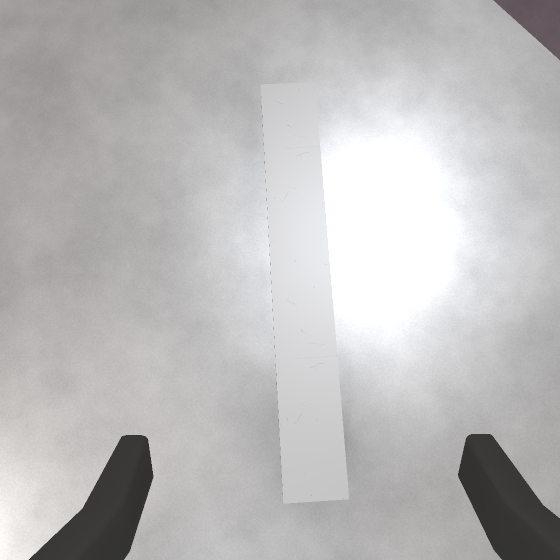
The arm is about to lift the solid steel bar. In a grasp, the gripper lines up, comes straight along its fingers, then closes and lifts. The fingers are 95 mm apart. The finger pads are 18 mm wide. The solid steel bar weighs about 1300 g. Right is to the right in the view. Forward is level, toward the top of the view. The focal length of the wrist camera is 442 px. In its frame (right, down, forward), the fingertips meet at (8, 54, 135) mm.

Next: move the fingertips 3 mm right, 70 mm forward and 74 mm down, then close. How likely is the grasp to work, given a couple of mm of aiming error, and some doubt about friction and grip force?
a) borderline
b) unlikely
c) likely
b
